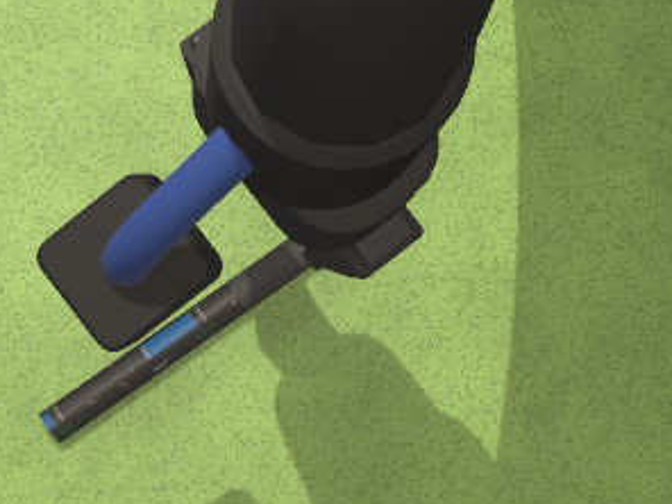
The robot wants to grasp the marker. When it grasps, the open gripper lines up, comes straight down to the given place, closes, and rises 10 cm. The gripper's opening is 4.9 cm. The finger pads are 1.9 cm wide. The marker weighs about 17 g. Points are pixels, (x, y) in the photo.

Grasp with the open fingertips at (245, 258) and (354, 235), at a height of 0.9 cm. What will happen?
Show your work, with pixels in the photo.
Way in: a finger hits the marker at (250, 277).
Answer: A finger hits the marker on the way in.
